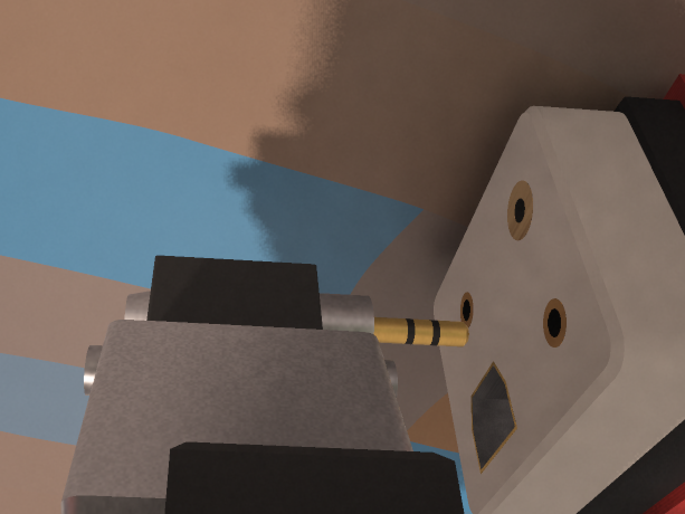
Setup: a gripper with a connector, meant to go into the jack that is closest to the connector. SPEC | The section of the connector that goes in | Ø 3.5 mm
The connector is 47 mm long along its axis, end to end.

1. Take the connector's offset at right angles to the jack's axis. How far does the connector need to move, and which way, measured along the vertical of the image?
2.2 mm toward the top

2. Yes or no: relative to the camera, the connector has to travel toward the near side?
No

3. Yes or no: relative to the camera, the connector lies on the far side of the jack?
No

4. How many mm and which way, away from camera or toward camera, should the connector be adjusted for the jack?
1.3 mm away from the camera.
